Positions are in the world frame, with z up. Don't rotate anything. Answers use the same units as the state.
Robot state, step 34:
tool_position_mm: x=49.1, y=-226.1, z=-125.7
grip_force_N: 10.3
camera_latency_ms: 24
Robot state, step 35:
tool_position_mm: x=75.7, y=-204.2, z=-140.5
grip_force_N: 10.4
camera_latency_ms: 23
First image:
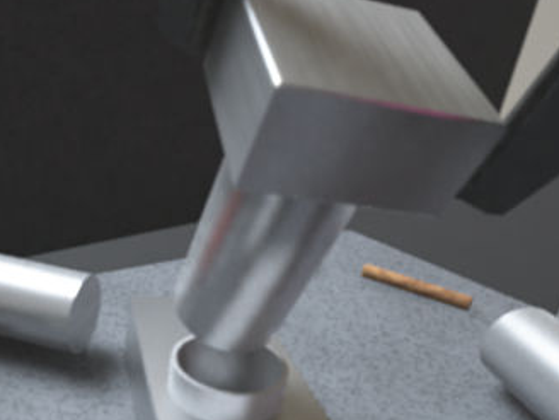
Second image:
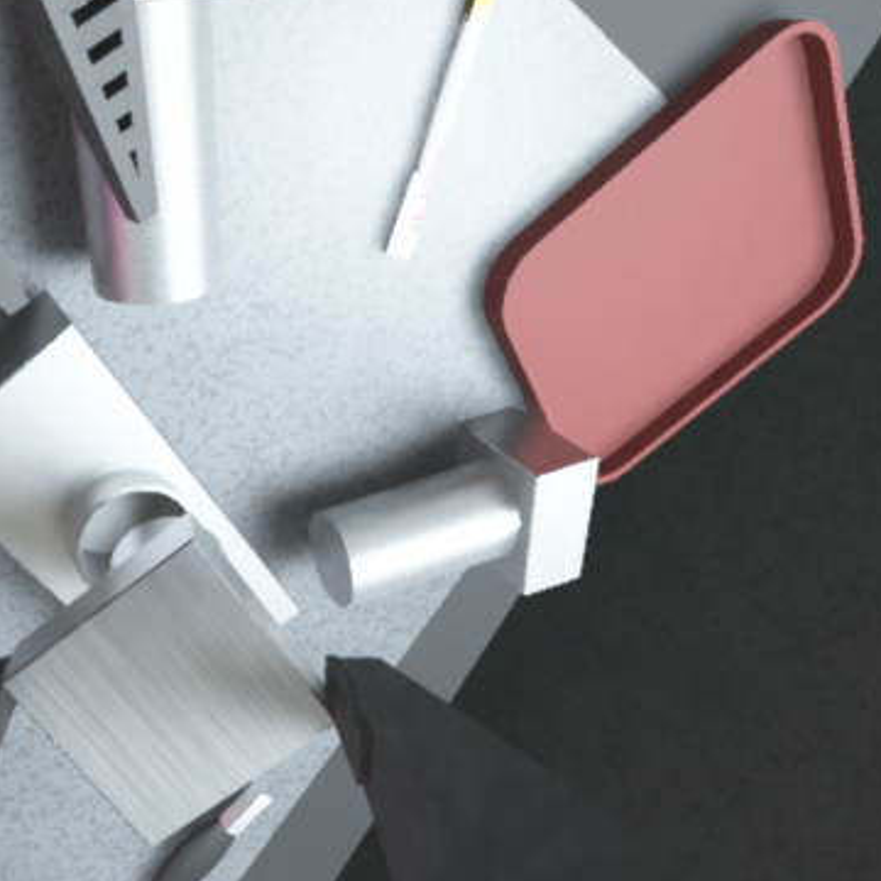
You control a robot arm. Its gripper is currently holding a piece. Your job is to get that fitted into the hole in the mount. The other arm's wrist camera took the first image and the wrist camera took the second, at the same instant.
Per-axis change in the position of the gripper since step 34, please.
x=26.6, y=21.9, z=-14.8
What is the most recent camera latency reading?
23 ms
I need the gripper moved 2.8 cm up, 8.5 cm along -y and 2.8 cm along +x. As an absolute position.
x=103.7, y=-289.2, z=-112.5
